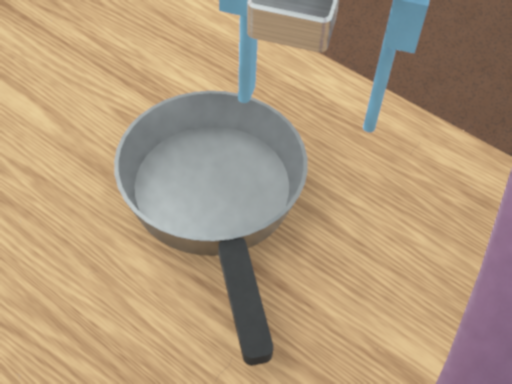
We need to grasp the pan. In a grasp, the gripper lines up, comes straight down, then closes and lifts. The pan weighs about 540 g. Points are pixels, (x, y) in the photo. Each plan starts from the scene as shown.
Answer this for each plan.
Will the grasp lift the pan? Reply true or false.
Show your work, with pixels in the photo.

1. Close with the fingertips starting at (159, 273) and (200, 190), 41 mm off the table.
Way in: clear.
Between the pads: nothing. They close 2 mm short of it.
Answer: false

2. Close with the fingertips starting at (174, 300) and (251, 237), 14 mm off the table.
Way in: a finger hits the pan at (262, 224).
Answer: false
